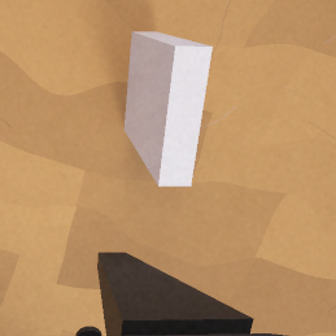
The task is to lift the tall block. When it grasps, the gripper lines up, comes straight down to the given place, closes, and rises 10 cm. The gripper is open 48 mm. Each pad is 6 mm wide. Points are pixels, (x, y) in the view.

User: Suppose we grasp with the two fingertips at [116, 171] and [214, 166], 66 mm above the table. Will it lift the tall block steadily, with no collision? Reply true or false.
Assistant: true
